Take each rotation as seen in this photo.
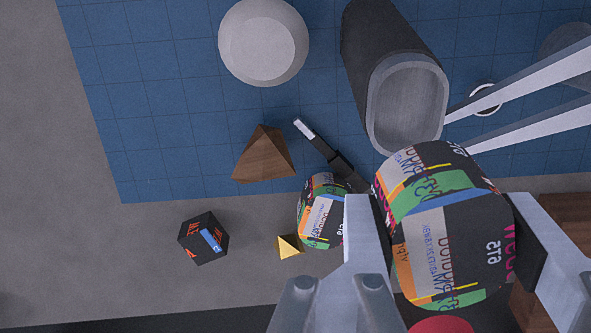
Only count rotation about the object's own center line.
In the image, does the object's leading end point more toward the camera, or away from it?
Away
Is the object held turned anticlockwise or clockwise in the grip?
Anticlockwise
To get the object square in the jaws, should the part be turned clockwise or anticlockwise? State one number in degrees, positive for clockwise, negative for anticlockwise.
16
